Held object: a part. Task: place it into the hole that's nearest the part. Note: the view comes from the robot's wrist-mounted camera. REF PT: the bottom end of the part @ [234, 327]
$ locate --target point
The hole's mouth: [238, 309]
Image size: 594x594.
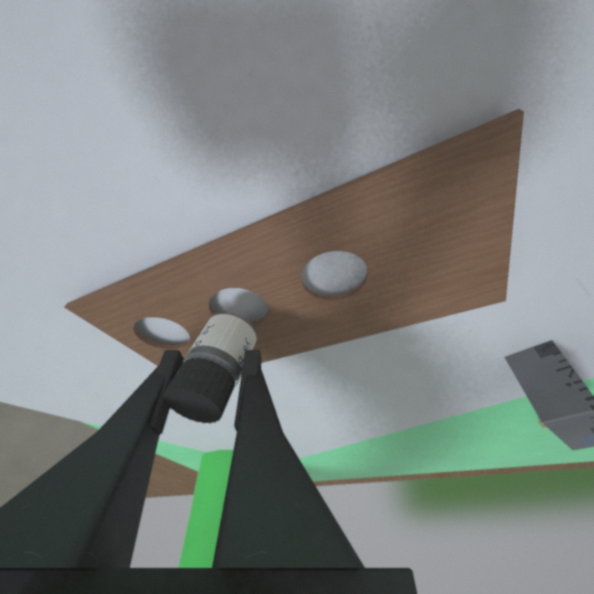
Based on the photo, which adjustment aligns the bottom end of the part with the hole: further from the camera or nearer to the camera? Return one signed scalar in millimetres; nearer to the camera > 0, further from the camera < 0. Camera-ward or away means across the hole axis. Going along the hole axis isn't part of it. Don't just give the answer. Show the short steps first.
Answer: Leading end at [234, 327], hole at [238, 309]
Gap along the axis ≈ 10.3 mm
Pushed straight in, it lands at [238, 308]
Its miss has a component of 0.1 px nearer to the camera
Scale that way ≈ 1.43 px/mm
Offset = 0.1 / 1.43 = 0.1 mm
Answer: -0.1
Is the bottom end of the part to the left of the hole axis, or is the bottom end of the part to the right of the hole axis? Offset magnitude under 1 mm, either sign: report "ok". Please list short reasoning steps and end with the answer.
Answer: Leading end at [234, 327], hole at [238, 309]
Gap along the axis ≈ 10.3 mm
Pushed straight in, it lands at [238, 308]
Its miss has a component of 0.5 px to the left
Scale that way ≈ 2.26 px/mm
Offset = 0.5 / 2.26 = 0.2 mm
Answer: ok
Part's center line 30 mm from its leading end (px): [202, 387]
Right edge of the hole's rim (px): [267, 314]
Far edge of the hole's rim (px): [235, 326]
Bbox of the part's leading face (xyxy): [215, 312, 254, 341]
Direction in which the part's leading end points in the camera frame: [0.20, -0.61, 0.77]
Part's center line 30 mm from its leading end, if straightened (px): [222, 394]
